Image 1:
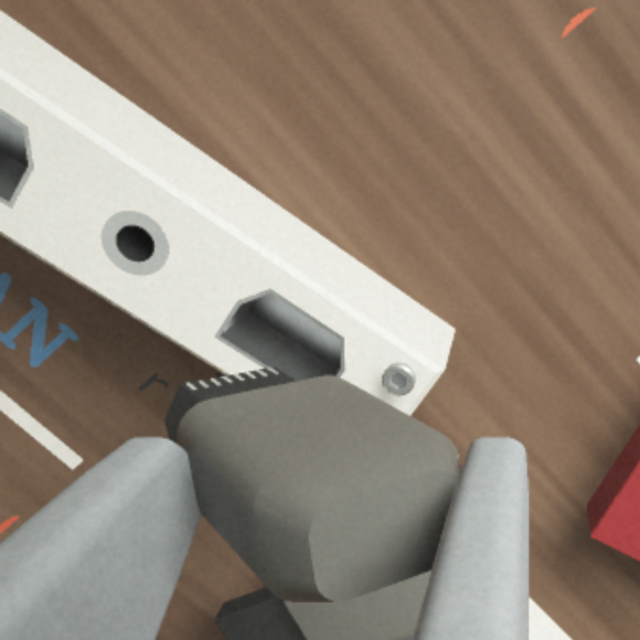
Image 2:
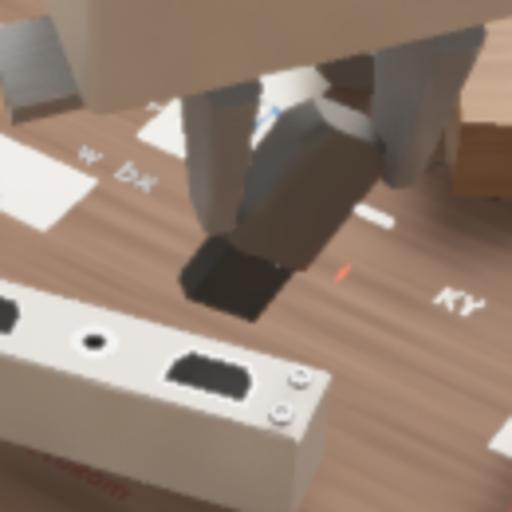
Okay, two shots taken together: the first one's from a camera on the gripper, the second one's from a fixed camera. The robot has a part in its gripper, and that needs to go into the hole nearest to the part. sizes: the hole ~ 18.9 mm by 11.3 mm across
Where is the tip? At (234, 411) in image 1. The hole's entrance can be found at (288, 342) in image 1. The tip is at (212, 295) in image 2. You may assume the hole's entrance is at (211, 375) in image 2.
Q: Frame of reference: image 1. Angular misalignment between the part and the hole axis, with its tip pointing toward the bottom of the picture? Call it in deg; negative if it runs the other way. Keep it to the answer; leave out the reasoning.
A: +1.3
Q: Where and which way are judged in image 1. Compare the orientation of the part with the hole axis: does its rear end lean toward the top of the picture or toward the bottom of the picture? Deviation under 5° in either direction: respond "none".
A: none
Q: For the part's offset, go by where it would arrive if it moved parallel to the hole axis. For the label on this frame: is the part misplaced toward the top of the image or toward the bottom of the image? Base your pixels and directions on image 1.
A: Bottom
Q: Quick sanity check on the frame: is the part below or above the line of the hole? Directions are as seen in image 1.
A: Below
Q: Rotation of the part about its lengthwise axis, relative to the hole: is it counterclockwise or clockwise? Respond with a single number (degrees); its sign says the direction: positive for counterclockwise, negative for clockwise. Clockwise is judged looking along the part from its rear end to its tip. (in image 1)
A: +38.0
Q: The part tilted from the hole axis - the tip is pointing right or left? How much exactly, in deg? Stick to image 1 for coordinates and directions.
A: Left, 34.8°
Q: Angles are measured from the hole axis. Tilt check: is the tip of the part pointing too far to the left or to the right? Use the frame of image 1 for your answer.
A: left
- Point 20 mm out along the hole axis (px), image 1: (255, 382)
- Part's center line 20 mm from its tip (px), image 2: (267, 226)
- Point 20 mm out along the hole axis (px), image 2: (215, 308)
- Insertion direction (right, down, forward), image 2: [-0.01, 0.73, 0.69]
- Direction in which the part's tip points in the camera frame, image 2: [-0.55, 0.72, 0.43]
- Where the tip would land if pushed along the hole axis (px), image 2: (207, 383)
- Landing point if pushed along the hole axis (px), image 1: (280, 355)
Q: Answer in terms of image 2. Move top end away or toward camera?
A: toward
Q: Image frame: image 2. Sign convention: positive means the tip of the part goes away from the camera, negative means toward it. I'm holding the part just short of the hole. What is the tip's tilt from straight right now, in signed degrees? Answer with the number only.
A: -15.0
